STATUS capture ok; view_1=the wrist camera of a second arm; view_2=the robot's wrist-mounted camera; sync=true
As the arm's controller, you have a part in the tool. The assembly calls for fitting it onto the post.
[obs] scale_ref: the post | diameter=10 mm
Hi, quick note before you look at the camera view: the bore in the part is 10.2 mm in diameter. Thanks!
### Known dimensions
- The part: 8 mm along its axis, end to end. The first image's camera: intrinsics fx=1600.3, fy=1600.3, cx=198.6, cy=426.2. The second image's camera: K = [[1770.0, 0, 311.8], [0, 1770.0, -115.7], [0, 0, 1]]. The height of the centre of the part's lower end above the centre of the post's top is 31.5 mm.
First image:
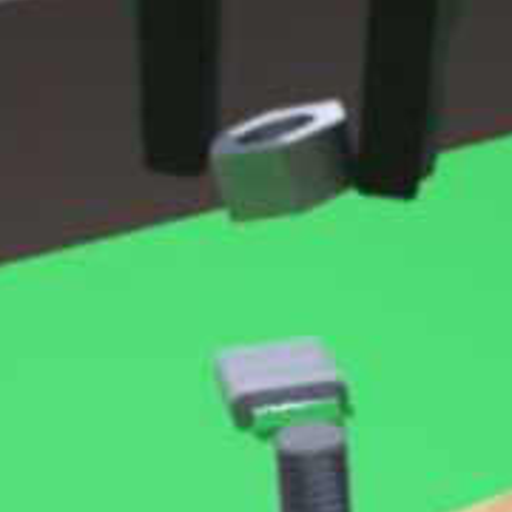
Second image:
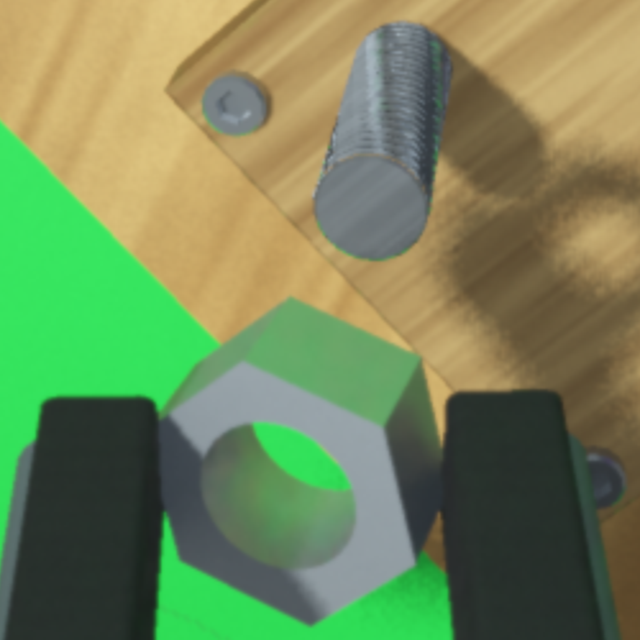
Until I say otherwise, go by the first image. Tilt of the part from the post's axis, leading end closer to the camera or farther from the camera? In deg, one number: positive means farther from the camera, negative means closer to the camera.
-1
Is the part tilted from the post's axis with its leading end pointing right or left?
Right
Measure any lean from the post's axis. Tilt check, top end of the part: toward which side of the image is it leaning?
Left
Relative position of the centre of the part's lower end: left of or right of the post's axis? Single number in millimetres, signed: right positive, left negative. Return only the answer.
0
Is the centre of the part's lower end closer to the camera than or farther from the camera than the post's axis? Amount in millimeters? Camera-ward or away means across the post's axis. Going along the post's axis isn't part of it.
0 mm
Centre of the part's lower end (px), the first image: (294, 196)
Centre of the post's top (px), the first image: (310, 435)
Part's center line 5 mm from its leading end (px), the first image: (283, 156)
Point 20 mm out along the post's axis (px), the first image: (300, 287)
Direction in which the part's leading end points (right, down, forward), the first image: [0.29, 0.88, 0.37]
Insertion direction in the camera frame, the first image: [0.09, 0.91, 0.41]
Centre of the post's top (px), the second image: (370, 209)
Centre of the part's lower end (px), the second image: (322, 421)
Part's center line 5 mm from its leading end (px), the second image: (296, 464)
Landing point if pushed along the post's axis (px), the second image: (371, 209)
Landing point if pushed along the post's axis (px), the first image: (310, 435)
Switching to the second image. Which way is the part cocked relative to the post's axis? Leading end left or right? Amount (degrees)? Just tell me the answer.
Right, 11 degrees
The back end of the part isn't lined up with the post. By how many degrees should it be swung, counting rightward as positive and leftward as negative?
+11°
